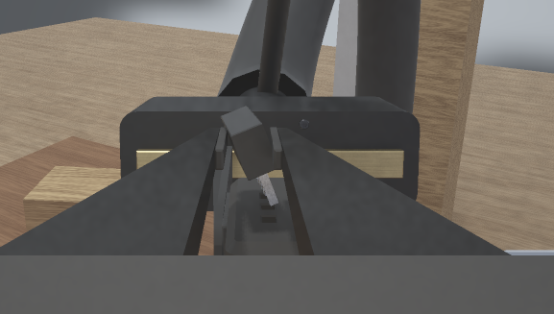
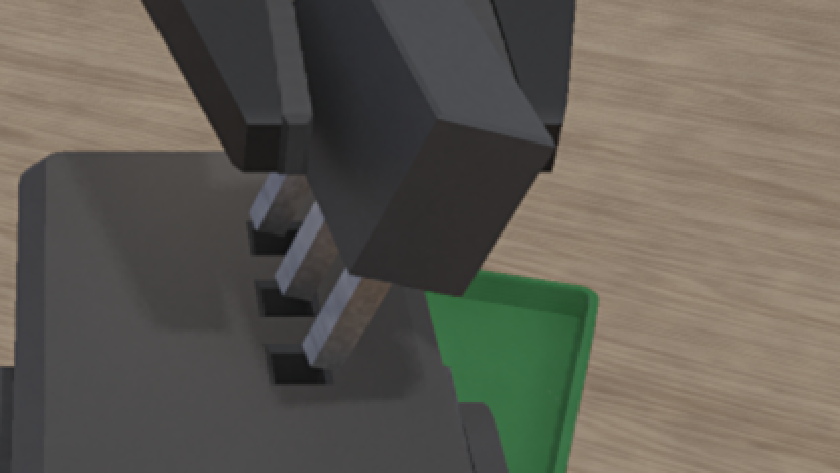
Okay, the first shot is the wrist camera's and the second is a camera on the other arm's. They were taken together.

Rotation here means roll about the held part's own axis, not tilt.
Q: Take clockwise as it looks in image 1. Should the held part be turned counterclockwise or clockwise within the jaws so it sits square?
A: Clockwise
